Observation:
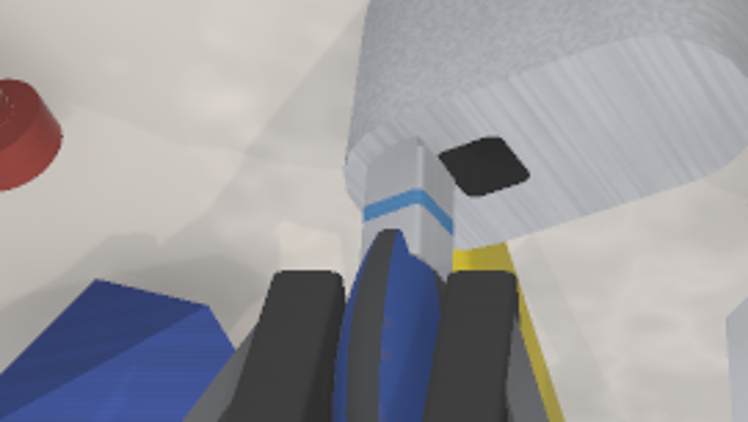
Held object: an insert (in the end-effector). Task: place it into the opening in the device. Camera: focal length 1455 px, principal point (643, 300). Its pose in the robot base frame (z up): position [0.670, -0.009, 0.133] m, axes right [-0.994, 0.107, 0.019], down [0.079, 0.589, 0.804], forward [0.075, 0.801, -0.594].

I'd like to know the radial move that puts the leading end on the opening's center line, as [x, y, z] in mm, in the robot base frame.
[-6.0, 3.1, 0.0]
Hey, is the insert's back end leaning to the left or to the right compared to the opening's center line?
right
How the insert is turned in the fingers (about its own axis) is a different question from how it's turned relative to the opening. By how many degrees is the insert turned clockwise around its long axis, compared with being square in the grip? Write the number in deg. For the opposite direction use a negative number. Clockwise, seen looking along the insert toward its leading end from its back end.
-24.6
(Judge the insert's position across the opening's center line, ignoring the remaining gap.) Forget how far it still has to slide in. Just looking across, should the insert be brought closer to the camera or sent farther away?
farther away
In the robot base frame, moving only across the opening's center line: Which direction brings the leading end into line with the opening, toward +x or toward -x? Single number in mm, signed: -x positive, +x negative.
6.0
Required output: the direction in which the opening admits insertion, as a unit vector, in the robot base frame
[0.00, 0.00, -1.00]
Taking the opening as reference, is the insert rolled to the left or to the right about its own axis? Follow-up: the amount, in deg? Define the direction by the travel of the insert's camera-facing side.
right, 0.4°
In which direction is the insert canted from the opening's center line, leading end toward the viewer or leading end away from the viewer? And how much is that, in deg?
toward, 0.6°
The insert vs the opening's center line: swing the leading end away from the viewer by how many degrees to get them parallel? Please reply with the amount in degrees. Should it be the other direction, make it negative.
0.6
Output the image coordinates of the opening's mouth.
(483, 167)
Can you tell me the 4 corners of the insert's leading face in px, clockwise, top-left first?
(385, 147), (418, 135), (438, 157), (406, 169)
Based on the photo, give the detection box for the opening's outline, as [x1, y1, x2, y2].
[430, 132, 534, 200]
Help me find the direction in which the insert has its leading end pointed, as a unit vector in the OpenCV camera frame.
[-0.06, -0.81, 0.58]
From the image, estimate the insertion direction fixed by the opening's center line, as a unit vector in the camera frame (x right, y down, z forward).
[-0.02, -0.80, 0.59]
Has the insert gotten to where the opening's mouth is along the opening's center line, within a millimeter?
yes
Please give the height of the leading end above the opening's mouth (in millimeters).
0.2 mm
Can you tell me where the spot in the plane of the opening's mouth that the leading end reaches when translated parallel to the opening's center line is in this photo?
(412, 150)
